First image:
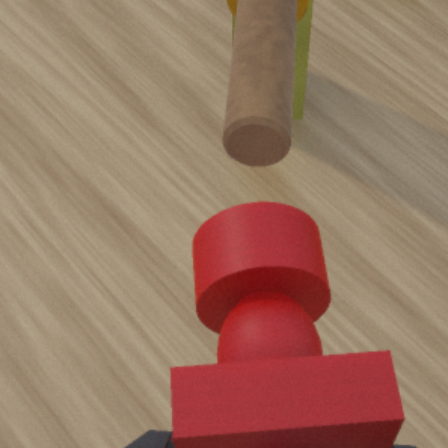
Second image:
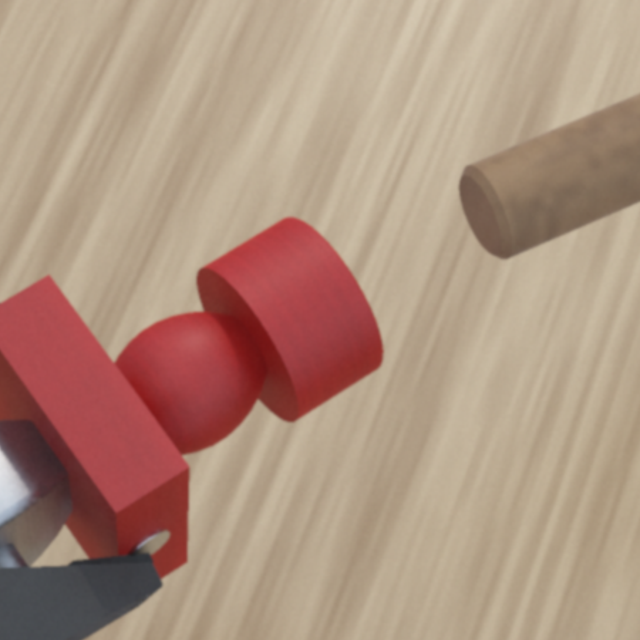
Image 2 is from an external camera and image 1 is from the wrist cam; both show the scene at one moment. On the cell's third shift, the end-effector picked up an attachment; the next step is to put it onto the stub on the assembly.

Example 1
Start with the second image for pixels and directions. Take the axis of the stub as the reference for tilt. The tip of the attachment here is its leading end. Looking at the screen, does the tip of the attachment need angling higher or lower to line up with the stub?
Lower
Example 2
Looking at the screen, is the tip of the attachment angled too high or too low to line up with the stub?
Too high
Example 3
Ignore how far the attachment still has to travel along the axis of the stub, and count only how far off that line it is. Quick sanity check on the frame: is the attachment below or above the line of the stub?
Below
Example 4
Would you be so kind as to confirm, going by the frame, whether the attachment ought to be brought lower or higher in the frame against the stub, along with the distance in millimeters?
Higher, 1.9 mm
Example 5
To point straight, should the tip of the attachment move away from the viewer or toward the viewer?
toward
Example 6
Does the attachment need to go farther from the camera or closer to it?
Closer to the camera, by 1.1 mm.
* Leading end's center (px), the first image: (256, 243)
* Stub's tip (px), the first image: (256, 146)
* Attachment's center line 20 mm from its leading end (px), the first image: (266, 331)
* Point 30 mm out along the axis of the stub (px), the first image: (247, 261)
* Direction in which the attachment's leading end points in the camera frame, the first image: [-0.09, -0.85, 0.52]
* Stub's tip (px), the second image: (479, 215)
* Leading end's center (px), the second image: (331, 293)
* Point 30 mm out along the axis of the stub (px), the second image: (290, 295)
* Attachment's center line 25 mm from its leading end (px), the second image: (184, 384)
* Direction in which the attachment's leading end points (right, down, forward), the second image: [0.82, -0.51, 0.27]
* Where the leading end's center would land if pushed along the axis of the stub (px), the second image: (482, 228)
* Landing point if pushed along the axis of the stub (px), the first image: (262, 152)
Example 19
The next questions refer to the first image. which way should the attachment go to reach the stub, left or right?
left
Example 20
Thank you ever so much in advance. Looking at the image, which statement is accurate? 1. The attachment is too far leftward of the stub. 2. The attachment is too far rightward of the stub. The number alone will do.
2
